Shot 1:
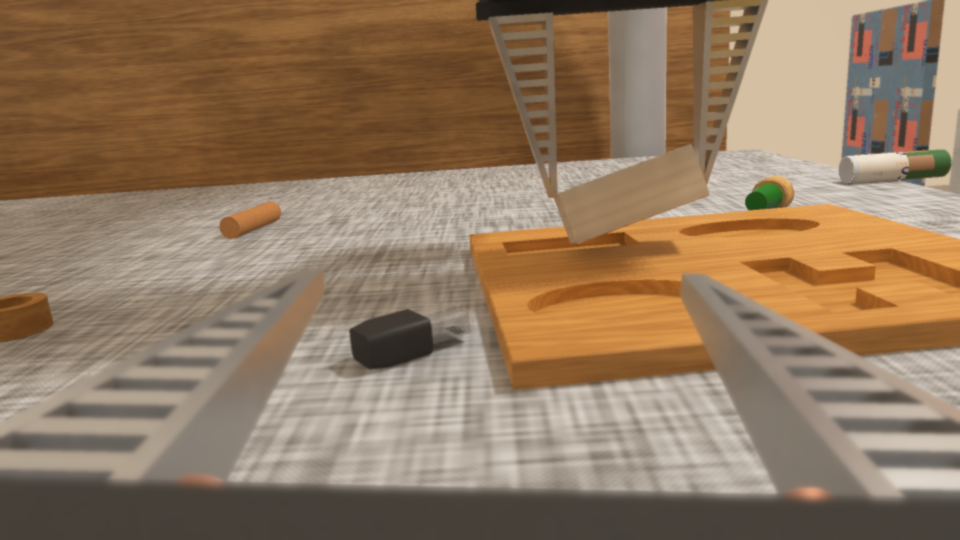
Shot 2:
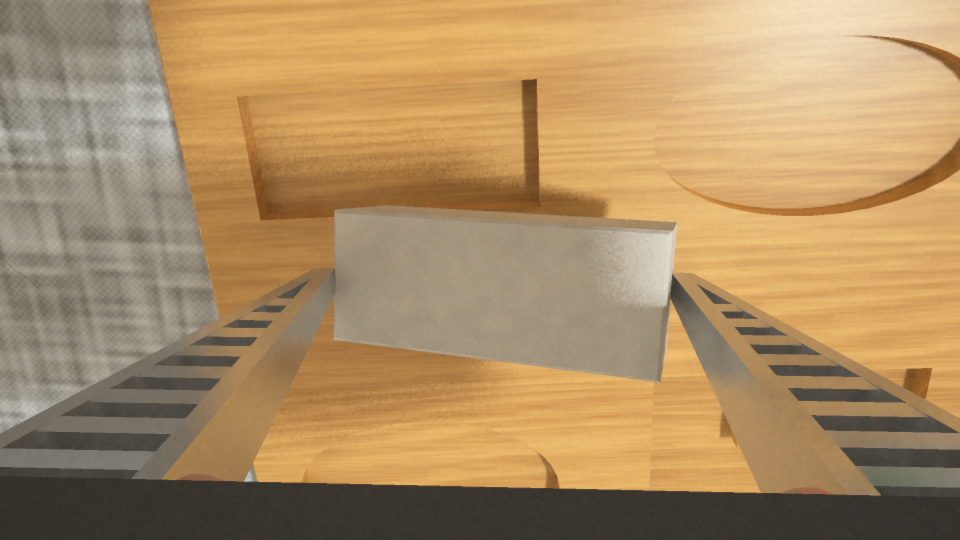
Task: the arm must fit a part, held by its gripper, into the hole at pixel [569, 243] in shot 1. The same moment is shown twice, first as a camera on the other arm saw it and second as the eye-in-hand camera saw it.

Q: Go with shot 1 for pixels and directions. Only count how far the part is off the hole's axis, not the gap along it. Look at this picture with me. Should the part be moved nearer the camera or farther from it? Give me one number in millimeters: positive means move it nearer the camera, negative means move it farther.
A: -15.1 mm
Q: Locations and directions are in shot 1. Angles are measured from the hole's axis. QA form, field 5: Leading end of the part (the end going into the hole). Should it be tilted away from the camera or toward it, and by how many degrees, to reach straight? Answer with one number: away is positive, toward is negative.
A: 10°
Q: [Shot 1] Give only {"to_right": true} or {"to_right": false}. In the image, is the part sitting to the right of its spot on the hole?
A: {"to_right": true}
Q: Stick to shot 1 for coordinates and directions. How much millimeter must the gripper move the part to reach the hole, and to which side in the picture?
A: 29.2 mm to the left
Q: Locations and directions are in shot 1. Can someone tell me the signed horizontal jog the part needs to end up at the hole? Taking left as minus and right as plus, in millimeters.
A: -29.2 mm
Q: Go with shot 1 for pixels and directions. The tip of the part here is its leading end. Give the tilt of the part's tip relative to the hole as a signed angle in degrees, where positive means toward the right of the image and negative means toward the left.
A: +19°
